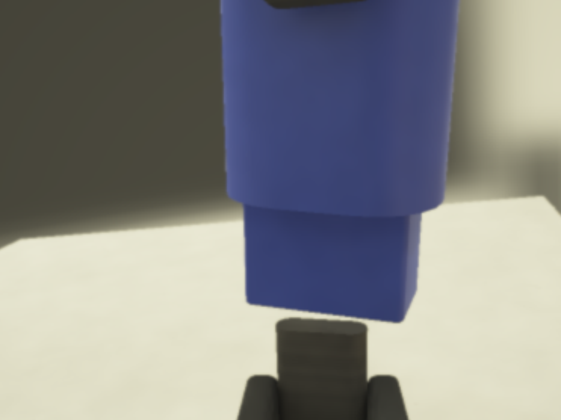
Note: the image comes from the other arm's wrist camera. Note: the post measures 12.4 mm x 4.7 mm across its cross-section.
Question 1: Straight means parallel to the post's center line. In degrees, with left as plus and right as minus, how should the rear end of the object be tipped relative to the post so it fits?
+2°
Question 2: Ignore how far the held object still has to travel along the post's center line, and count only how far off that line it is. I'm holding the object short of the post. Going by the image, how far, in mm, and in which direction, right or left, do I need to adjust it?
2 mm, left
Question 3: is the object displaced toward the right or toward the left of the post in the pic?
toward the right
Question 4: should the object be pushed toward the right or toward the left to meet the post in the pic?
toward the left
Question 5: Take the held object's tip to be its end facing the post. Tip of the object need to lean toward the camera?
Yes
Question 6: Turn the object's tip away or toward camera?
toward
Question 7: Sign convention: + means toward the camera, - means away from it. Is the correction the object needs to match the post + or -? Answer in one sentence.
The correction is -.
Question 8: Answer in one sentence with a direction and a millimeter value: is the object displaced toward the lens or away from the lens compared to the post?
It is displaced 9 mm toward the lens.
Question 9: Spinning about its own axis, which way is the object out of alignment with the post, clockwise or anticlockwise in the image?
It's out clockwise.
